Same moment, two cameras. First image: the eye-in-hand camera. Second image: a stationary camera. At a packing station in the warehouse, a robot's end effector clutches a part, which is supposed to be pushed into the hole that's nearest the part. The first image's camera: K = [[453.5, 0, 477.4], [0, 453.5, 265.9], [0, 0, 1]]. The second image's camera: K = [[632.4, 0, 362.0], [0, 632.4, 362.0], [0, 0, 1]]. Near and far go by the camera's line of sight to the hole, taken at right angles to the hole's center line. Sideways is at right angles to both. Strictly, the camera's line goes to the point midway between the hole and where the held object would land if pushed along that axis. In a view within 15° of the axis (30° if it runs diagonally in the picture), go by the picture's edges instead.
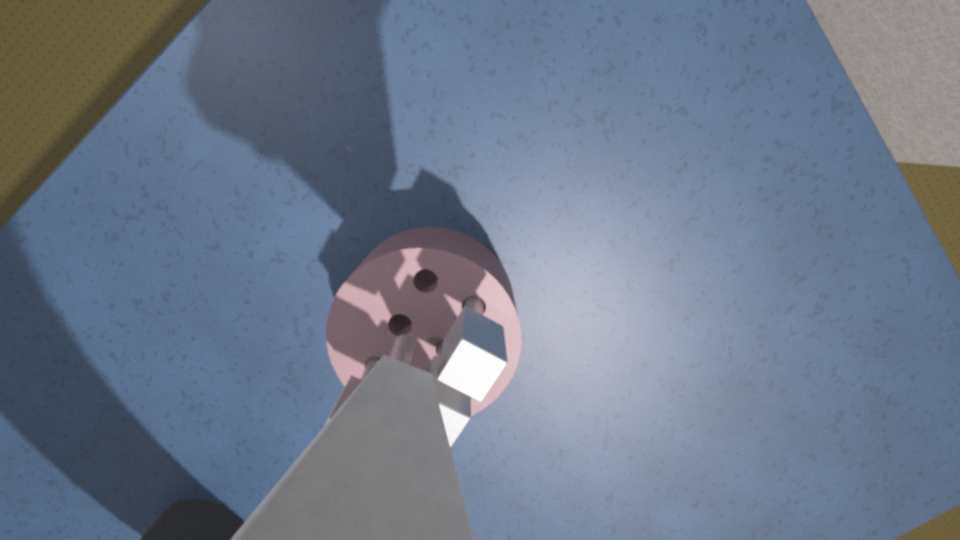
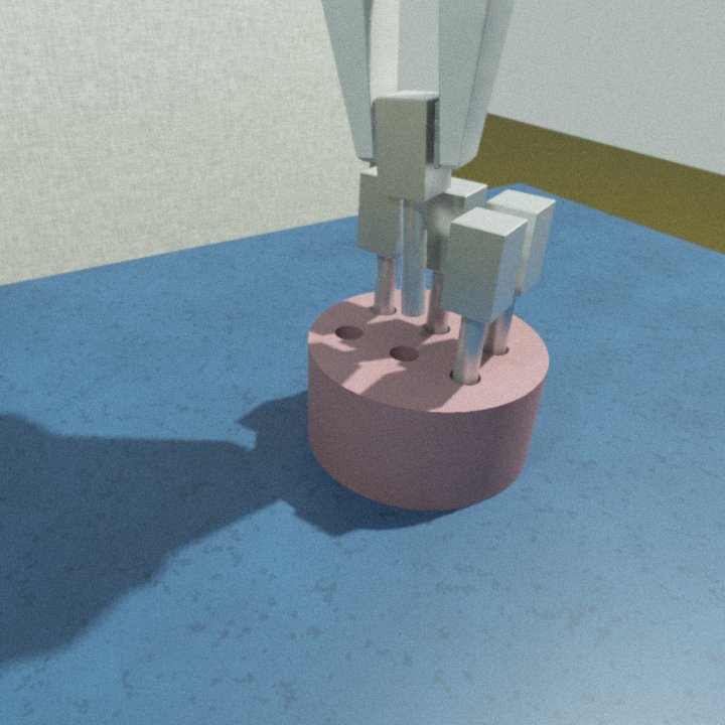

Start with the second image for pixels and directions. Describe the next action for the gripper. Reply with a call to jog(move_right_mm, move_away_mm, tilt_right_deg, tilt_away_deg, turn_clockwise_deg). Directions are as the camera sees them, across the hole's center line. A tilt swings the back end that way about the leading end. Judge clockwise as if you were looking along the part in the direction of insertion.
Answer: jog(-1.8, -4.9, 5, -2, 0)
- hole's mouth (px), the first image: (400, 325)
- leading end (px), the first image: (404, 343)
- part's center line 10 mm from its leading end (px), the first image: (402, 352)
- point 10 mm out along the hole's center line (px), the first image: (396, 334)
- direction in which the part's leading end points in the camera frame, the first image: [-0.03, -0.22, 0.98]
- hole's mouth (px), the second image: (404, 353)
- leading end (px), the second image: (413, 311)
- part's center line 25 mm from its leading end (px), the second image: (413, 249)
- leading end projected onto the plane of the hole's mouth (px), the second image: (409, 347)
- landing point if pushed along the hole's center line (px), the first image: (410, 329)
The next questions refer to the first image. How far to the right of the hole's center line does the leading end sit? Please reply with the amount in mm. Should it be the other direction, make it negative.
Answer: 5.2
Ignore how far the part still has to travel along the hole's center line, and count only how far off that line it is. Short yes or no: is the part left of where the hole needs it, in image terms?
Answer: No
